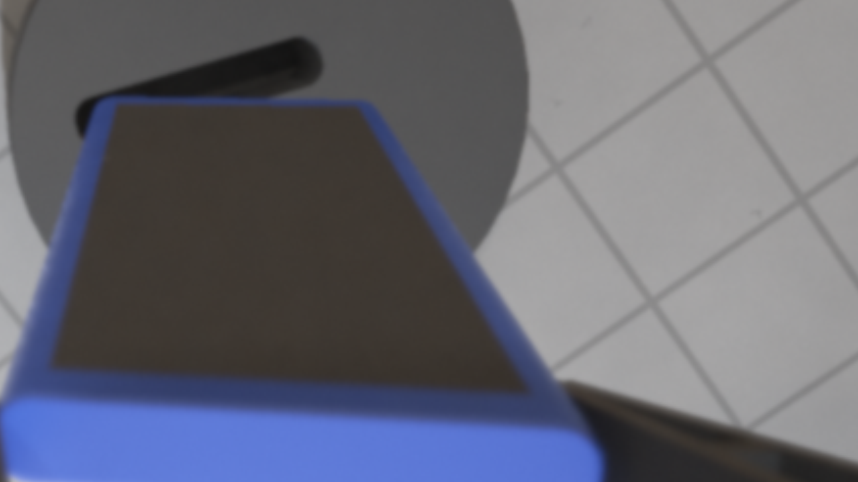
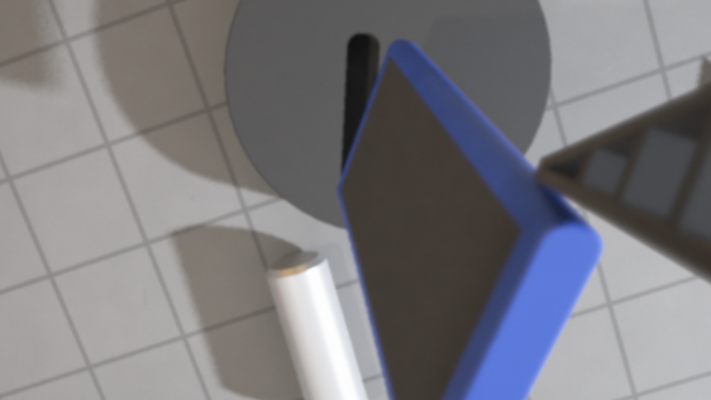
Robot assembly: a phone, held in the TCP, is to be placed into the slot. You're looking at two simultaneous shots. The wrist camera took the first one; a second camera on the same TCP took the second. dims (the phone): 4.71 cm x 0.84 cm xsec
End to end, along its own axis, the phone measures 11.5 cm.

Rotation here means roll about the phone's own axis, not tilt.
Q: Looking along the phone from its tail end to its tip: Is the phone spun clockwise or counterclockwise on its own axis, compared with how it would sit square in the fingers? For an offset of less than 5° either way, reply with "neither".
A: neither
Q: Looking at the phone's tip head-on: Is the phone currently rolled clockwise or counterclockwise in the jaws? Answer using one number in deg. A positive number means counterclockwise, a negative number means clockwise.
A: 0
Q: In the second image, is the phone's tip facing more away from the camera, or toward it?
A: away
